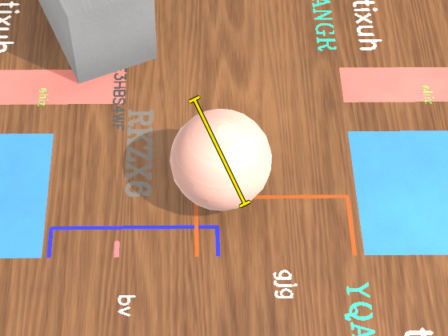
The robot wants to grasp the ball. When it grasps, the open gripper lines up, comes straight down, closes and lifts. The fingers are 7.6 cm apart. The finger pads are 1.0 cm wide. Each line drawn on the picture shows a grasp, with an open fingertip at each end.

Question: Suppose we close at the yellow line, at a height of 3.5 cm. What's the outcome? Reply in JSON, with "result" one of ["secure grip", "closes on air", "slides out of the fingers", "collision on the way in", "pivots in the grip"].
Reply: {"result": "secure grip"}
